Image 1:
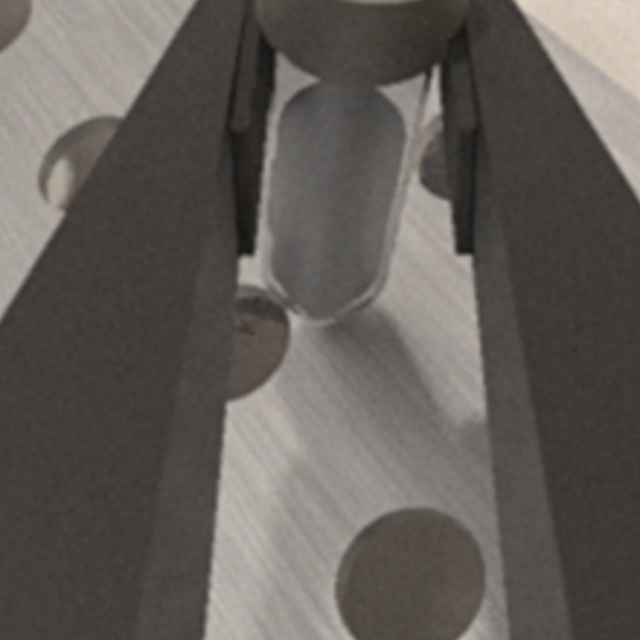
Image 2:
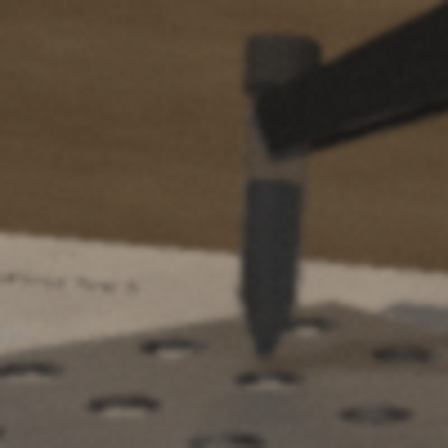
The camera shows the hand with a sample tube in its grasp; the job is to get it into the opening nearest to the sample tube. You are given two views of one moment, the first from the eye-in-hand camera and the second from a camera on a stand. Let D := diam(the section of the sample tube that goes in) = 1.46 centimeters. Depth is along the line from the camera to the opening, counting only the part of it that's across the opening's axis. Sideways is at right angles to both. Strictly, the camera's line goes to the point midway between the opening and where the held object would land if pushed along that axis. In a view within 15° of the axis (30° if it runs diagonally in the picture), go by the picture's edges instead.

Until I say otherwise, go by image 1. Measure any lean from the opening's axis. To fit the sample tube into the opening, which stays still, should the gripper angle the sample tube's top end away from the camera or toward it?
Angle the top end 17 degrees away from the camera.
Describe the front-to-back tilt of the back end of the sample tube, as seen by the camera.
Leaning toward the camera
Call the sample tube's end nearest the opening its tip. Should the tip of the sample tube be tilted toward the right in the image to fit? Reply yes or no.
yes
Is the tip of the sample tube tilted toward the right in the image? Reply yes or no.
no
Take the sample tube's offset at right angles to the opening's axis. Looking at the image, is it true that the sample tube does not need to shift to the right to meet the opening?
Yes
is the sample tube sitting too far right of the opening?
yes
